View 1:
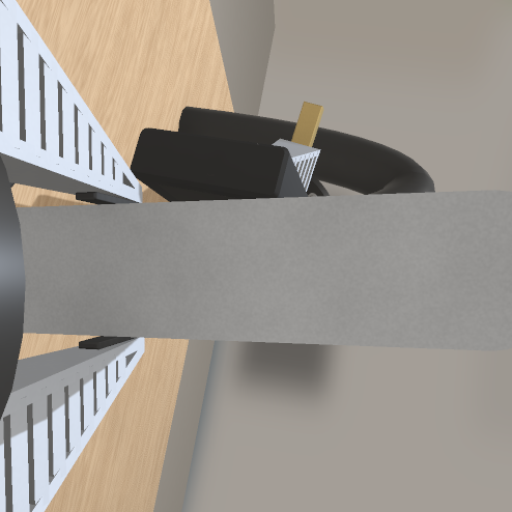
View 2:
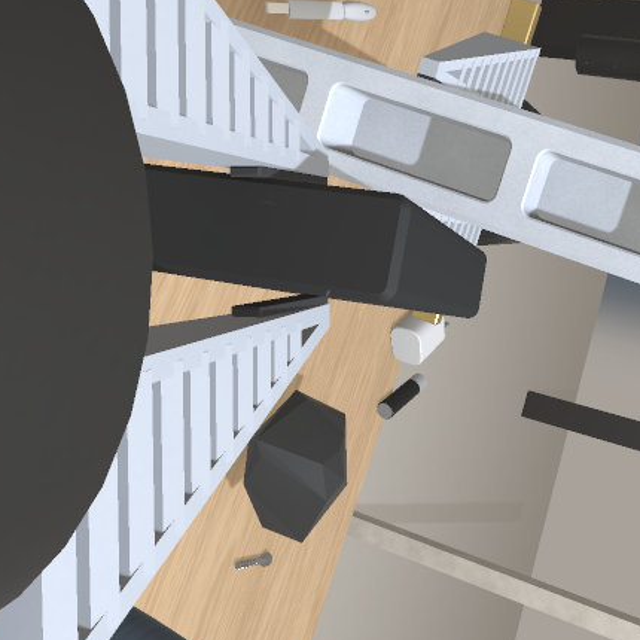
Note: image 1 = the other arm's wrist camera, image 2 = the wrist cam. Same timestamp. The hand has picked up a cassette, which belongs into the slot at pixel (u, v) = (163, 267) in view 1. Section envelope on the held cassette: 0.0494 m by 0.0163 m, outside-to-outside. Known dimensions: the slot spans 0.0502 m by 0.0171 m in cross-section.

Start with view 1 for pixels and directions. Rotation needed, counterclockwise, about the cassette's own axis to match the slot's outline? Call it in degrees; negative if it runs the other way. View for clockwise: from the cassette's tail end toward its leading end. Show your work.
Across its leading end, its midline runs from [198, 182] to [210, 138]
Matched to the slot, that would run from [203, 182] to [206, 138]
So it's rolled about 12° counterclockwise
=> -12
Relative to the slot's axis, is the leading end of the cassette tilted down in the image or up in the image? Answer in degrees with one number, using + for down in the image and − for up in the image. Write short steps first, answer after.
Leading end at [204, 160]
30 mm back along its center line: [236, 195]
If it were straight, that would be at [236, 180]
The difference has a component of 15.2 px down in the image
At about 2.76 px/mm, that's 15.2 / 2.76 = 5.5 mm
Its tail end leans asin(5.5 / 30) = 11° that way, so its leading end points up in the image
=> -11
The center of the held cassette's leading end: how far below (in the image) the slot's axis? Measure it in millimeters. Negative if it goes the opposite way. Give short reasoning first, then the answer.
Leading end at [204, 160], slot at [163, 267]
Gap along the axis ≈ 10.8 mm
Pushed straight in, it lands at [189, 150]
Its miss has a component of 119.5 px up in the image
Scale that way ≈ 3.65 px/mm
Offset = 119.5 / 3.65 = 32.7 mm
=> -32.7
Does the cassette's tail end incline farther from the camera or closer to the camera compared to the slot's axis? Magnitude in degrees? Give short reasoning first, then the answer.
Leading end at [204, 160]
30 mm back along its center line: [236, 195]
If it were straight, that would be at [236, 180]
The difference has a component of 4.5 px closer to the camera
At about 2.59 px/mm, that's 4.5 / 2.59 = 1.7 mm
Its tail end leans asin(1.7 / 30) = 3° that way, so its leading end points farther from the camera
=> 3° closer
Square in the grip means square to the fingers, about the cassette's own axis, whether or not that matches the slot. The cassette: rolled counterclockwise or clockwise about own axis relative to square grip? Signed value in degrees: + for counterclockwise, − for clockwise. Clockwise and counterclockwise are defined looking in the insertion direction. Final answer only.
-7
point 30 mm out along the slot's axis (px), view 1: [205, 266]
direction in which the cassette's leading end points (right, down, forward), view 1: [-0.21, -0.16, -0.96]
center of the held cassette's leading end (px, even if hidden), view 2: [383, 271]
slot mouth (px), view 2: [411, 141]
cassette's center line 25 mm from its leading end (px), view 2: [336, 256]
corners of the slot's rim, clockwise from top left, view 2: [334, 81], [512, 138], [491, 204], [316, 144]
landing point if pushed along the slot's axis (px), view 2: [402, 269]
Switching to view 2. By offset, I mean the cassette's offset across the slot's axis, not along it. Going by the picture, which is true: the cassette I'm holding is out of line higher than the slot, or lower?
lower
